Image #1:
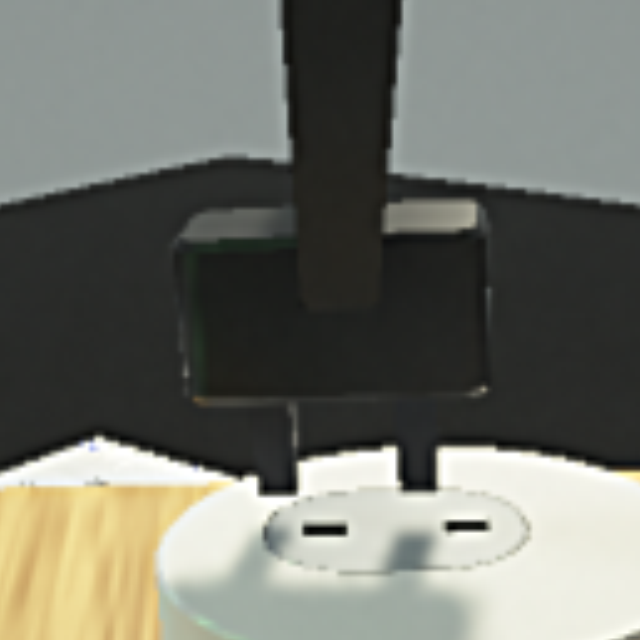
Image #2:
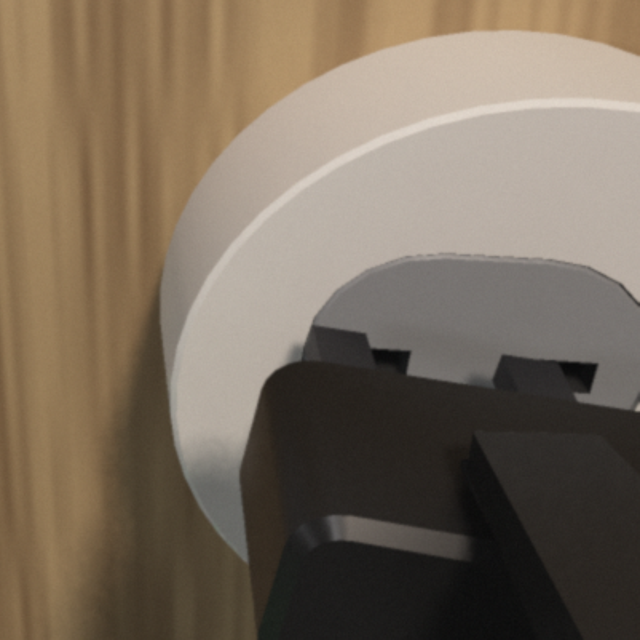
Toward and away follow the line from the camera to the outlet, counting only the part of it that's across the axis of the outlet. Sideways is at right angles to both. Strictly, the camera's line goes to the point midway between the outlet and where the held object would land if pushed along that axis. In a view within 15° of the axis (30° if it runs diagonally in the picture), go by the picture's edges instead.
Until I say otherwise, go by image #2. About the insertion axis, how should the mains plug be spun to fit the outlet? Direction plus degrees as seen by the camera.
CCW 5°

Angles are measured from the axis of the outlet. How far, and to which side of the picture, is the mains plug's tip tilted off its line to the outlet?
3° to the right

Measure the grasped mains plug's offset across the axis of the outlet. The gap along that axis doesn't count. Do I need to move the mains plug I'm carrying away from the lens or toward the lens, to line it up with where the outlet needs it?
I need to move it away from the lens.

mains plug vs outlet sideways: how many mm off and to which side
3.7 mm, left

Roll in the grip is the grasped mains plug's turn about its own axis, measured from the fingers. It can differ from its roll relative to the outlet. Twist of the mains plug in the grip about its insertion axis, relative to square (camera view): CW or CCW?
CW

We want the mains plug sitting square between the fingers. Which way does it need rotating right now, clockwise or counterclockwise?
It needs rotating counterclockwise, by 8°.

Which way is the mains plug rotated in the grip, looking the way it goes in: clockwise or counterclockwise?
clockwise
